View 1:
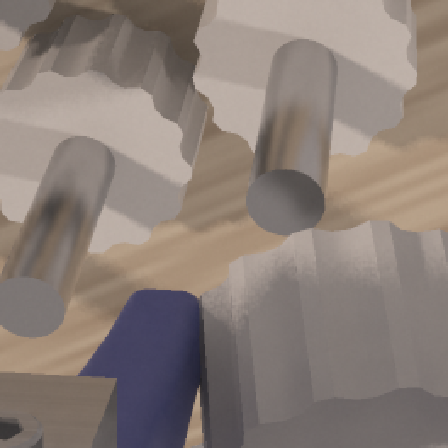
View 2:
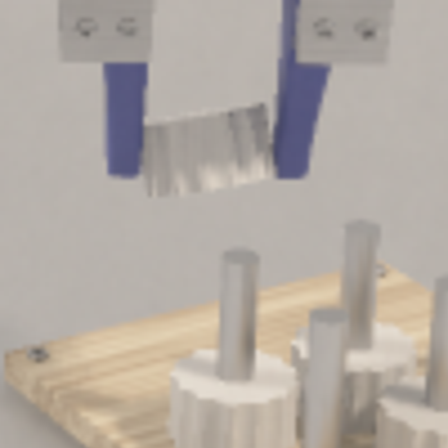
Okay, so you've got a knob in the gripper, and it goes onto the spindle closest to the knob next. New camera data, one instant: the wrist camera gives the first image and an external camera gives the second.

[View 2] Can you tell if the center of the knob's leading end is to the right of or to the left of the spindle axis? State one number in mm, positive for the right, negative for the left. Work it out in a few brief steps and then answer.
Leading end at (212, 185), spindle at (241, 257)
Gap along the axis ≈ 16.2 mm
Pushed straight on, it lands at (209, 257)
Its miss has a component of 31.8 px to the left
Scale that way ≈ 4.92 px/mm
Offset = 31.8 / 4.92 = 6.5 mm
Answer: -6.5
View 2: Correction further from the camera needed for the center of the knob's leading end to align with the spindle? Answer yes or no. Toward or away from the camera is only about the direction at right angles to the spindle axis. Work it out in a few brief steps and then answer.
View 2: leading end at (212, 185), spindle at (241, 257)
View 1: leading end at (345, 308), spindle at (285, 202)
Let g be the gap along the axis, d the offset away from view 2's camera, and s the offset to the right in view 2
s ≈ -6.5 mm
In view 2 it looks 14.2 mm out along the axis: 0.91 g + 0.42 d = 14.2
In view 1 it looks 8.3 mm out along the axis: 0.57 g + 0.82 d - 0.01 s = 8.3
Solving: g = 16.2 mm, d = -1.2 mm
Answer: Yes
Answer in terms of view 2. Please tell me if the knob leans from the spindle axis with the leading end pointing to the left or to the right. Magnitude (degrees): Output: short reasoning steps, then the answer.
Leading end at (212, 185)
10 mm back along its center line: (204, 136)
If it were straight, that would be at (214, 139)
The difference has a component of 11.0 px to the left
At about 4.99 px/mm, that's 11.0 / 4.99 = 2.2 mm
Its rear end leans asin(2.2 / 10) = 13° that way, so its leading end points to the right
Answer: Right, 13°
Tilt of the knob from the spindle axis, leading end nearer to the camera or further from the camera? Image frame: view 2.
Nearer
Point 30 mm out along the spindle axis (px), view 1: (255, 422)
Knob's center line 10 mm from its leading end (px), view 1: (361, 415)
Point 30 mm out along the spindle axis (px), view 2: (248, 121)
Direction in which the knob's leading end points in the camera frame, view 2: [0.18, 0.98, 0.05]
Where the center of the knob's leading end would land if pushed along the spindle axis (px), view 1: (351, 201)
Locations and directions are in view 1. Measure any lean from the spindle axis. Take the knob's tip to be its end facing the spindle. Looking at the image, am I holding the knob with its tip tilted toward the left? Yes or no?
Yes
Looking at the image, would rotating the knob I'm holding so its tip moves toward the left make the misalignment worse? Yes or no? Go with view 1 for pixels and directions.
Yes
